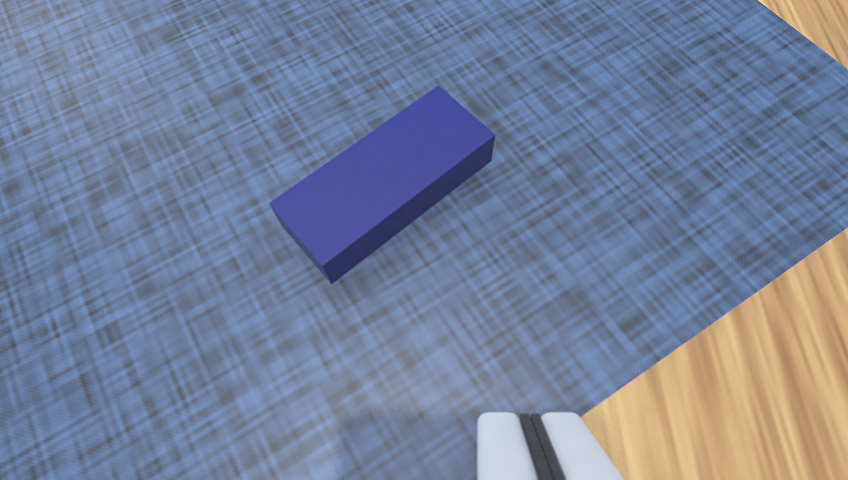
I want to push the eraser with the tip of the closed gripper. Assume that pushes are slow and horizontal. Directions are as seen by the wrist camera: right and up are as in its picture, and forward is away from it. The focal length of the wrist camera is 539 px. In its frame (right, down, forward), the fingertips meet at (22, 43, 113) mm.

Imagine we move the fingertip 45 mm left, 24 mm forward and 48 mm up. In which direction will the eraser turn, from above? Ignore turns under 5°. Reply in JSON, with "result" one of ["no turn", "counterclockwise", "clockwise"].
{"result": "clockwise"}
